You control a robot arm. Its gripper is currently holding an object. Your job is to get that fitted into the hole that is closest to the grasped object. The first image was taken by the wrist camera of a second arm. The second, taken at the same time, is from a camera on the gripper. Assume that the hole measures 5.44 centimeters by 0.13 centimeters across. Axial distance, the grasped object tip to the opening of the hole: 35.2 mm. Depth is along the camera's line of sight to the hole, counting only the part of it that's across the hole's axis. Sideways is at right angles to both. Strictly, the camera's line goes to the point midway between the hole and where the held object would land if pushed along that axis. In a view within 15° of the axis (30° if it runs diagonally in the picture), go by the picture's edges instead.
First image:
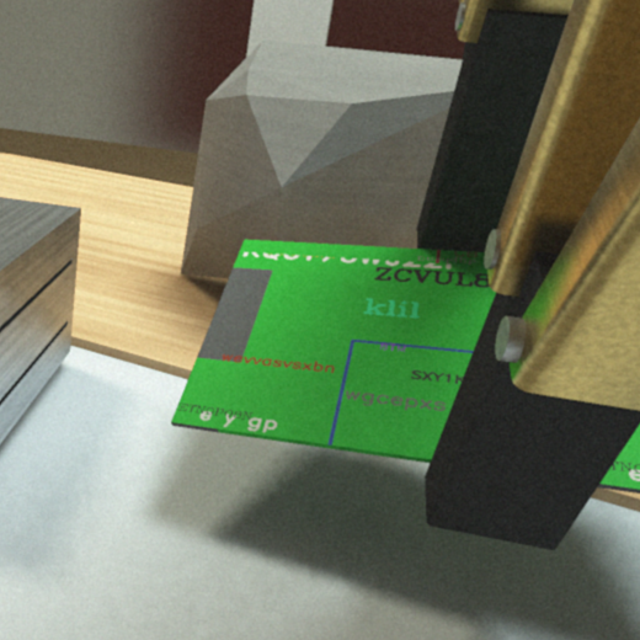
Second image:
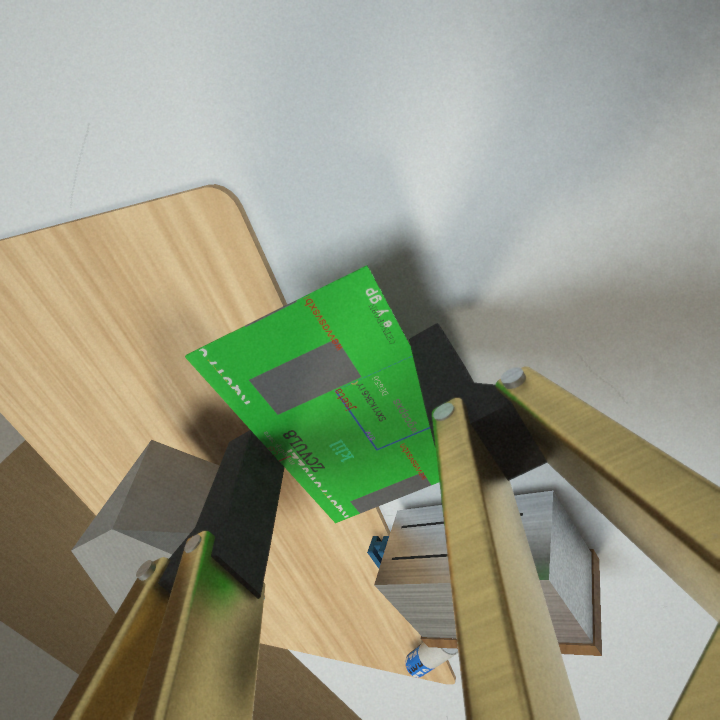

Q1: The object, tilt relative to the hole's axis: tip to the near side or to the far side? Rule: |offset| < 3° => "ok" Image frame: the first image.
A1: Far side

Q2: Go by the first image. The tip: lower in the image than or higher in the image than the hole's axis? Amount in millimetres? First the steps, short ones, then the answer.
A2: Tip at [211, 322], hole at [36, 294]
Gap along the axis ≈ 35.2 mm
Pushed straight in, it lands at [36, 294]
Its miss has a component of 0.2 px toward the top of the picture
Scale that way ≈ 4.99 px/mm
Offset = 0.2 / 4.99 = 0.0 mm
So: 0.0 mm

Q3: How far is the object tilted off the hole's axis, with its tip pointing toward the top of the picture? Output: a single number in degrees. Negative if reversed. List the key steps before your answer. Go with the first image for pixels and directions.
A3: Tip at [211, 322]
30 mm back along its center line: [375, 337]
If it were straight, that would be at [373, 347]
The difference has a component of 10.2 px toward the top of the picture
At about 5.51 px/mm, that's 10.2 / 5.51 = 1.9 mm
Its back end leans asin(1.9 / 30) = 4° that way, so its tip points toward the bottom of the picture
So: -4

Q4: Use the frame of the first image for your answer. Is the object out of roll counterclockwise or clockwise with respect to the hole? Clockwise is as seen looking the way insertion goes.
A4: Counterclockwise

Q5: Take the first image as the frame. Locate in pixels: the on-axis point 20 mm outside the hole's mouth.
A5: [134, 310]

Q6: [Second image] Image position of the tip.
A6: [403, 495]

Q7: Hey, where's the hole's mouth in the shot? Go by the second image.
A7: [450, 555]

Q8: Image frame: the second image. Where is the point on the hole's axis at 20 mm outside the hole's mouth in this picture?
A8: [424, 522]

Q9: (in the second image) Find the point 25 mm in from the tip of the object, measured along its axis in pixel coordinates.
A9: [373, 453]

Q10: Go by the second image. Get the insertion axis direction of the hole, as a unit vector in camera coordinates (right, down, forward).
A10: [0.54, 0.74, 0.40]

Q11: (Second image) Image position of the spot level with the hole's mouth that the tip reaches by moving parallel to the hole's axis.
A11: [450, 555]

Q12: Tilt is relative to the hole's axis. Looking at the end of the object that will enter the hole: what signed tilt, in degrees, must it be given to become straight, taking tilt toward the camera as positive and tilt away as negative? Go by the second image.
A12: 12°
